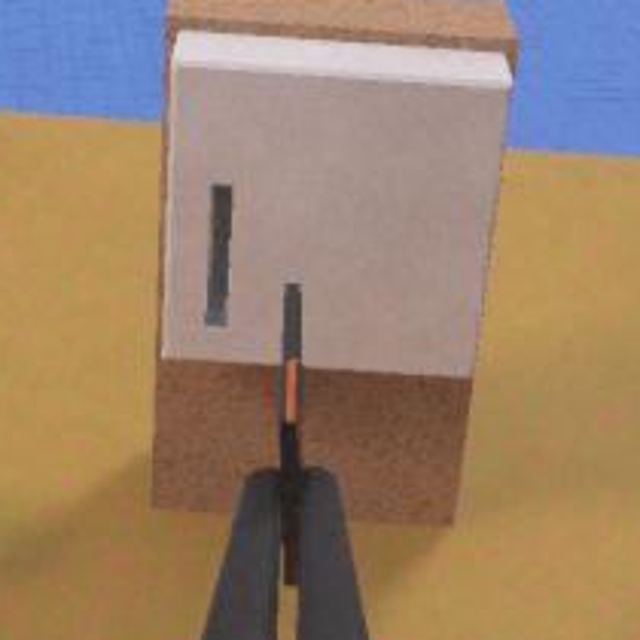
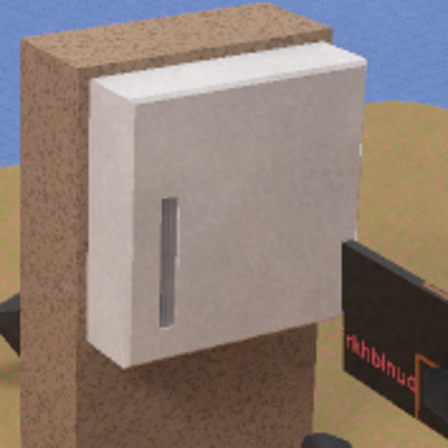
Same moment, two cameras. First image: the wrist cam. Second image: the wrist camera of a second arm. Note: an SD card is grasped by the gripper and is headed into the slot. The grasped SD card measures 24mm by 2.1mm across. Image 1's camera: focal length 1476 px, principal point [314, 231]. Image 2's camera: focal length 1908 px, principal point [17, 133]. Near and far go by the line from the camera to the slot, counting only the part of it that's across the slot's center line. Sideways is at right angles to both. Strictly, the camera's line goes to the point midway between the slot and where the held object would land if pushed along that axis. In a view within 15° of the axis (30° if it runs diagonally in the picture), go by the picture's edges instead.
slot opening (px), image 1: [219, 258]
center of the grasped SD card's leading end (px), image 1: [294, 360]
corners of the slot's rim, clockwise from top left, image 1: [212, 184], [233, 186], [226, 329], [205, 327]
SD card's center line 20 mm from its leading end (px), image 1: [292, 446]
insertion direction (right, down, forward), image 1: [0.01, -0.43, 0.90]
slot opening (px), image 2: [169, 263]
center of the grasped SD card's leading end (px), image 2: [346, 304]
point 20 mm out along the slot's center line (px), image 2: [231, 303]
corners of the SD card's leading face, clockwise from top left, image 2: [341, 241], [351, 238], [351, 365], [341, 369]
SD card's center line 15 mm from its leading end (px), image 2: [404, 340]
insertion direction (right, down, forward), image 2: [-0.46, -0.29, 0.84]
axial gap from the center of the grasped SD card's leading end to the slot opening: 35.6 mm
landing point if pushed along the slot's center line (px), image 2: [227, 234]
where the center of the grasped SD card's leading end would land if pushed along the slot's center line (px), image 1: [299, 245]
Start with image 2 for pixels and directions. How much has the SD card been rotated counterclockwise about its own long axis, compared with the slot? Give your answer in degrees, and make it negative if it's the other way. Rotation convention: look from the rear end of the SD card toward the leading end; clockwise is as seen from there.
4.9
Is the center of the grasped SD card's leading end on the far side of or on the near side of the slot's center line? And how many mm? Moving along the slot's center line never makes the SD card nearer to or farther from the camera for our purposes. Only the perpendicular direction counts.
7.9 mm to the far side
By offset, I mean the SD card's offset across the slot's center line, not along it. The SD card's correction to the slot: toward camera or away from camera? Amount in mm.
Toward camera, 7.9 mm.
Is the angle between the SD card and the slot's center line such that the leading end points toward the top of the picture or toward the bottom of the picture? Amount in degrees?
0.9° up
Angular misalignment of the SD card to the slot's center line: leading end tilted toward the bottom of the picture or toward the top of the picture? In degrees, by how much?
0.9° up
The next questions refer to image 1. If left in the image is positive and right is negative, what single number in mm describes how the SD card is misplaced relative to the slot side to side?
-12.3 mm
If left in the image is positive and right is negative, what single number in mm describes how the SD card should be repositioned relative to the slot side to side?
+12.3 mm
